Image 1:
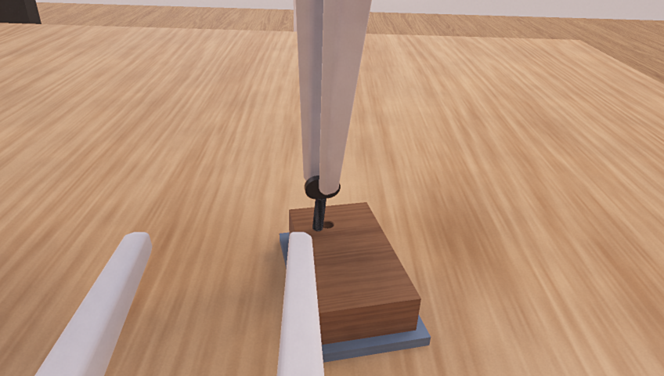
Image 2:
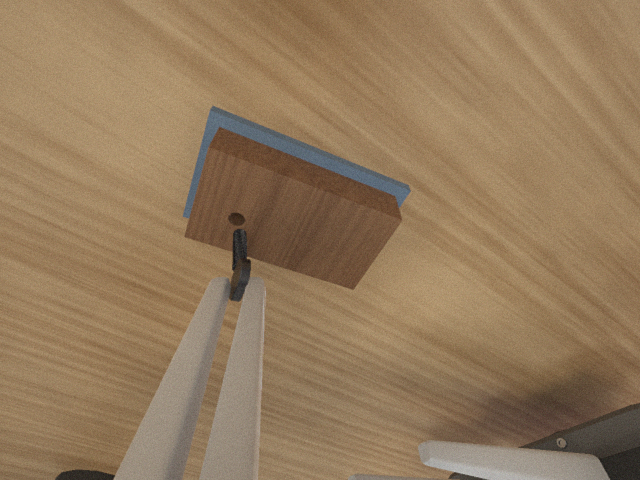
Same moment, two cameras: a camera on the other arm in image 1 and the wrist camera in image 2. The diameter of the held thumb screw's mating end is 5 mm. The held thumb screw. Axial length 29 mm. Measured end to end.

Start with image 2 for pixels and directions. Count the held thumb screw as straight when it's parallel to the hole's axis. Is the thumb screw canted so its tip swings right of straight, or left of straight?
Left
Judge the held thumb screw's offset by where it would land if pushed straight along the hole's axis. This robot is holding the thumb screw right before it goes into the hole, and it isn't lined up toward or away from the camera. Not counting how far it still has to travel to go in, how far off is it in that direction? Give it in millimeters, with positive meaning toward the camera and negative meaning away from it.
-5.3 mm
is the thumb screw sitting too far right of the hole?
yes
